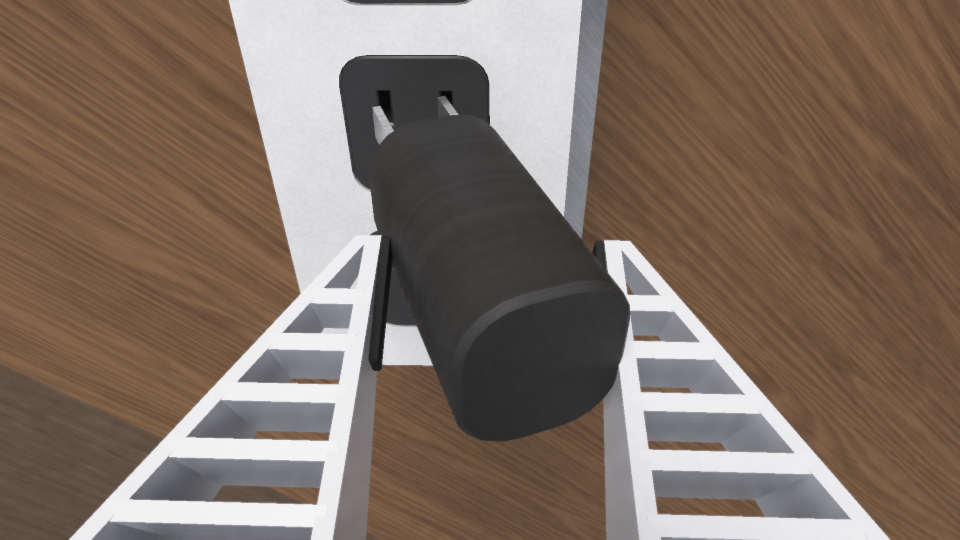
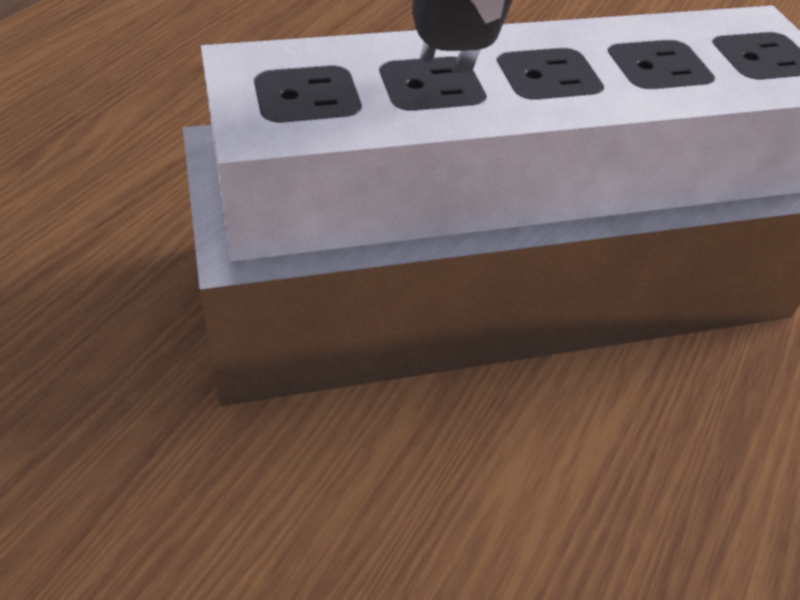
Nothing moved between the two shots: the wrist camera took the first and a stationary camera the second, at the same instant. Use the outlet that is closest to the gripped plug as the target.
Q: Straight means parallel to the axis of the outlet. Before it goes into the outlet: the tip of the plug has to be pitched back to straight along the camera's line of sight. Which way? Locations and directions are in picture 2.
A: Toward the lens
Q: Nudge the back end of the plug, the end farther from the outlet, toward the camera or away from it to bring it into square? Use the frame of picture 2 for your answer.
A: Away from it
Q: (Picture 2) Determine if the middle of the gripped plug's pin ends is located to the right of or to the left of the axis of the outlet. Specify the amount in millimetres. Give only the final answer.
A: Right, 3.0 mm
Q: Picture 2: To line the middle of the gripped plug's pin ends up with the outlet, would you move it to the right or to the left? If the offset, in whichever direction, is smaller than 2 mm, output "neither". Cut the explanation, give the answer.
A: Left
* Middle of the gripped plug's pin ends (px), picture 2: (443, 56)
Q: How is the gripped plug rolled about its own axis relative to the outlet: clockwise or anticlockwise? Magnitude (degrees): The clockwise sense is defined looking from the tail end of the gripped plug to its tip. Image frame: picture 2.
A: Clockwise, 1°
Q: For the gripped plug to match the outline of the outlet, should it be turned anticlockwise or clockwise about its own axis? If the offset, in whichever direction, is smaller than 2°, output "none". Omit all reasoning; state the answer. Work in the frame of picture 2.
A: none
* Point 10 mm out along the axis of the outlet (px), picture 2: (434, 55)
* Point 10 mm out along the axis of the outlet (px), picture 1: (412, 155)
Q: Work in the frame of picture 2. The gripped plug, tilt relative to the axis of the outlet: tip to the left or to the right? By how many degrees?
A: Left, 7°
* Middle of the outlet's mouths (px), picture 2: (432, 82)
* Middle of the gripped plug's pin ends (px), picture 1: (411, 139)
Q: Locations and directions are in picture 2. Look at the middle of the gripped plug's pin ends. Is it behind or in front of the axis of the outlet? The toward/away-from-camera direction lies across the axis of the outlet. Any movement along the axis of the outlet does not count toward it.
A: Behind
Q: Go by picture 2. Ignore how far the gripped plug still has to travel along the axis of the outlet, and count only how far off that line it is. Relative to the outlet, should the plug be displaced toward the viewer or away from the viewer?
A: Toward the viewer
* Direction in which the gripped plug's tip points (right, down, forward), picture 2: [-0.15, 0.36, 0.92]
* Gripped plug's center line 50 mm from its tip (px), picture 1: (503, 298)
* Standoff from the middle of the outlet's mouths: 9.5 mm
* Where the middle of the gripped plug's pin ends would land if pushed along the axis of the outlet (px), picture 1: (416, 116)
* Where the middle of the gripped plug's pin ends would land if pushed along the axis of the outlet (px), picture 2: (441, 81)
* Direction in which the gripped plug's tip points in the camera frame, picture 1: [-0.34, -0.60, 0.73]
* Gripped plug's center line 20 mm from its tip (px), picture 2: (457, 15)
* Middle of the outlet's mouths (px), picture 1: (417, 130)
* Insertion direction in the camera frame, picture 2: [-0.06, 0.67, 0.74]
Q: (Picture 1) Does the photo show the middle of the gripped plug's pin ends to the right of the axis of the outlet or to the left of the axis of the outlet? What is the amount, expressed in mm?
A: Left, 0.9 mm
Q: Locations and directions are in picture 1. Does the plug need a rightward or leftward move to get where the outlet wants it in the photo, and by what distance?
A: Rightward, 0.9 mm
